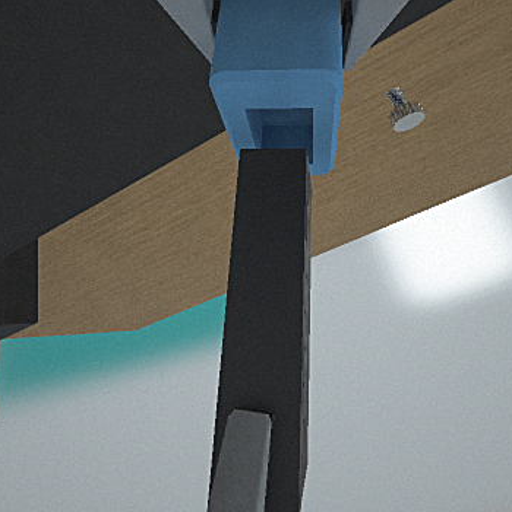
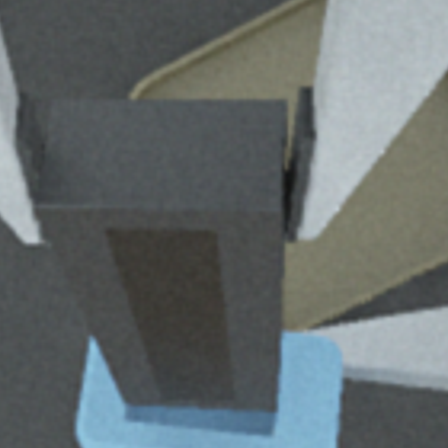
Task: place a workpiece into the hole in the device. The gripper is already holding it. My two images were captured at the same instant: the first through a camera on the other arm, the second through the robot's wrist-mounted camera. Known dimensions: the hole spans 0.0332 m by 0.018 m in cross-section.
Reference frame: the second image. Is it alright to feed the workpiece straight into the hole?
Not yet. Swing the workpiece's rear end 4° right, pivoting on its tip. Twist it 2° clockwise, as seen from its rear end. Then slide it straight in.

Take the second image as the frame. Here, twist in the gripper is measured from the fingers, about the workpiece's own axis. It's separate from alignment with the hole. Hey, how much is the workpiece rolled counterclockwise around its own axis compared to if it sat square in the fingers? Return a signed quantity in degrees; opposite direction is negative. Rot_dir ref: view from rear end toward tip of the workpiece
-5
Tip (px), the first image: [280, 171]
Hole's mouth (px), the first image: [283, 139]
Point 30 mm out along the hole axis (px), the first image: [278, 237]
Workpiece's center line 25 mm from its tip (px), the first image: [275, 259]
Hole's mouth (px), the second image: [203, 390]
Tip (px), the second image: [203, 371]
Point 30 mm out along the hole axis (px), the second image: [202, 334]
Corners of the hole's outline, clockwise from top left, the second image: [134, 345], [282, 361], [274, 437], [123, 421]
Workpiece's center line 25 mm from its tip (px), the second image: [193, 318]
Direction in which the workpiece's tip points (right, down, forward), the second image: [0.12, 0.31, 0.94]
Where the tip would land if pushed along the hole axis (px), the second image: [203, 389]
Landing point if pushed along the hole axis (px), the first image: [281, 139]

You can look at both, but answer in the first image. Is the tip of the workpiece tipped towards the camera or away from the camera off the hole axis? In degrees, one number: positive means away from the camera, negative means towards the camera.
-4
